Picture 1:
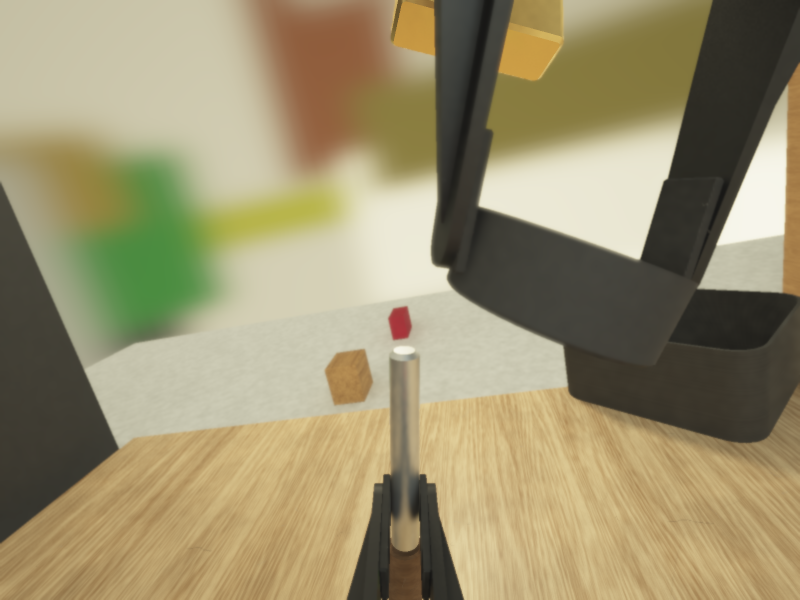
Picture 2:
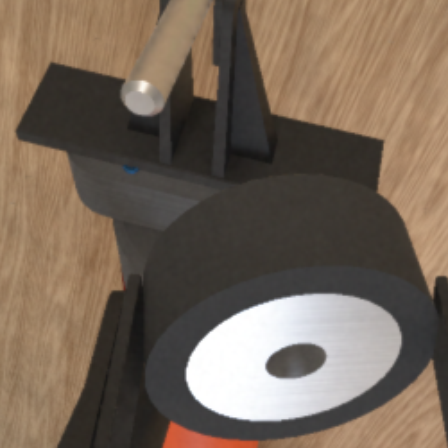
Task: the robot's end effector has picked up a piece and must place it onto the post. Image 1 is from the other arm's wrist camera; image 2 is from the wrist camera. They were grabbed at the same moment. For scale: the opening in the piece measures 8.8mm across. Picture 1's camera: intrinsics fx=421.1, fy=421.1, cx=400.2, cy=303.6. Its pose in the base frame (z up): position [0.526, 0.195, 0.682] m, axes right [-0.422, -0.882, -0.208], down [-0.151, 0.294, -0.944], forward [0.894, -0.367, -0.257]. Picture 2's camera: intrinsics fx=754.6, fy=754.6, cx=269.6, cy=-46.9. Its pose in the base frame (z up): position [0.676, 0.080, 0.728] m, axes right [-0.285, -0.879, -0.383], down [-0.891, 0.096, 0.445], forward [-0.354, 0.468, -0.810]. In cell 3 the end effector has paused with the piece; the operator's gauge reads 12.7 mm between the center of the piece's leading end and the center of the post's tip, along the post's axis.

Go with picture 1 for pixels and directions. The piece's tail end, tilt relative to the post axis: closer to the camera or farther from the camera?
farther

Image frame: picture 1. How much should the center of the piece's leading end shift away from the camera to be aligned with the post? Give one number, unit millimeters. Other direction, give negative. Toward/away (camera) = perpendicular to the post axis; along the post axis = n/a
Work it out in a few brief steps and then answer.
Picture 1: leading end at (542, 317), post at (404, 350)
Picture 2: leading end at (278, 263), post at (139, 103)
Let g be the gap along the axis, d the offset away from picture 1's camera, and s the offset to the right in picture 1
s ≈ 29.8 mm
In picture 1 it looks 6.5 mm out along the axis: 0.93 g + 0.36 d - 0.06 s = 6.5
In picture 2 it looks 12.8 mm out along the axis: 0.72 g - 0.69 d - 0.1 s = 12.8
Solving: g = 12.7 mm, d = -9.7 mm
Final answer: 9.7

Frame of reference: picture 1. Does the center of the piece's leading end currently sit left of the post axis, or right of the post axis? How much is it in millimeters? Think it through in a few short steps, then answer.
Leading end at (542, 317), post at (404, 350)
Gap along the axis ≈ 12.7 mm
Pushed straight on, it lands at (537, 374)
Its miss has a component of 133.5 px right
Scale that way ≈ 4.48 px/mm
Offset = 133.5 / 4.48 = 29.8 mm
Final answer: 29.8 mm right

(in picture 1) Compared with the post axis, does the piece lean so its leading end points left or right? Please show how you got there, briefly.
Leading end at (542, 317)
10 mm back along its center line: (563, 270)
If it were straight, that would be at (546, 268)
The difference has a component of 17.7 px right
At about 5.35 px/mm, that's 17.7 / 5.35 = 3.3 mm
Its tail end leans asin(3.3 / 10) = 19° that way, so its leading end points left
Final answer: left
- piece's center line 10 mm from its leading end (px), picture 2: (288, 322)
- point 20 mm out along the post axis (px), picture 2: (93, 195)
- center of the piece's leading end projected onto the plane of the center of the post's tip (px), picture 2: (291, 201)
